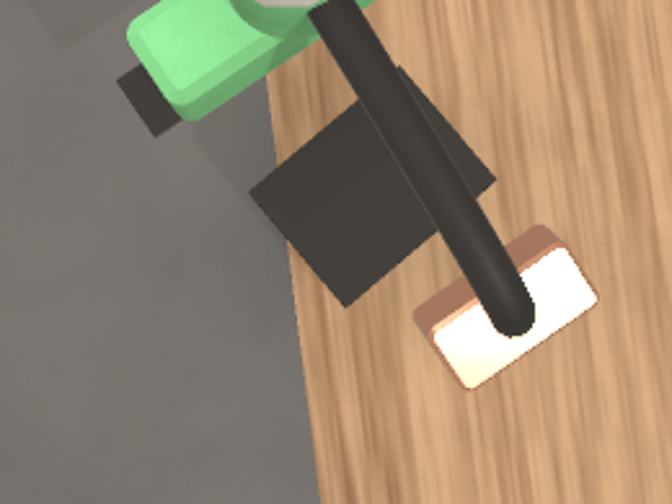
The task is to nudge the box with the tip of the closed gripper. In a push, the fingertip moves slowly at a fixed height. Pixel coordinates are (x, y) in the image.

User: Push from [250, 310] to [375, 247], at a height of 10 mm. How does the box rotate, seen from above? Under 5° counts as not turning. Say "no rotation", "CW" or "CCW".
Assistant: CCW
